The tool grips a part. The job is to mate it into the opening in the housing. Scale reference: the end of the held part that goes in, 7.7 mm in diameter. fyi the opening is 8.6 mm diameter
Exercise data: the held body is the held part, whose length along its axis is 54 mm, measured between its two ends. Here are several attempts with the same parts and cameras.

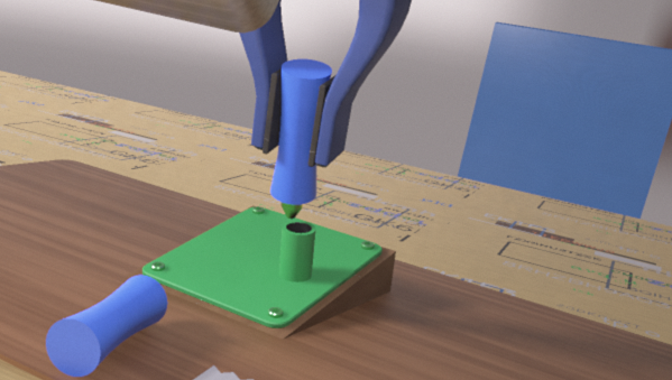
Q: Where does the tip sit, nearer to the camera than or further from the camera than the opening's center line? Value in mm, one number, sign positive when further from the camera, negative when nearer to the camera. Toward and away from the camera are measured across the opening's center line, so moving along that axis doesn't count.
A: 3.0
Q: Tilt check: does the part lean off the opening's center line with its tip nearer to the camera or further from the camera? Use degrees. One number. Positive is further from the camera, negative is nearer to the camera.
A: 7.4
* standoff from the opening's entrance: 2.6 mm

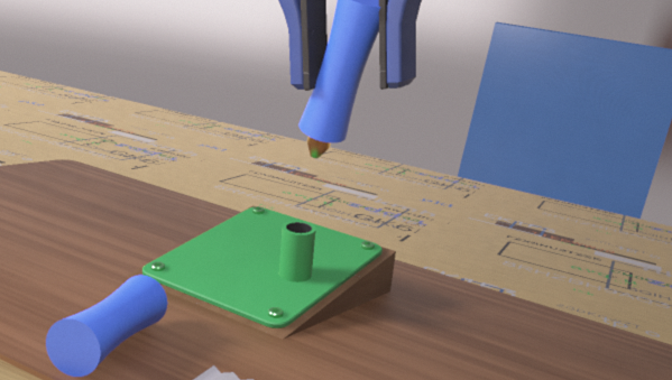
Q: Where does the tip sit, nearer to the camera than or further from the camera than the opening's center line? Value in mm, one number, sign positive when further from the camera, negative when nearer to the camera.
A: -1.6
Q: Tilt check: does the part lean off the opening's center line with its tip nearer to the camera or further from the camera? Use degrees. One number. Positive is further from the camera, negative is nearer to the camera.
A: 7.4
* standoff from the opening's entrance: 26.8 mm
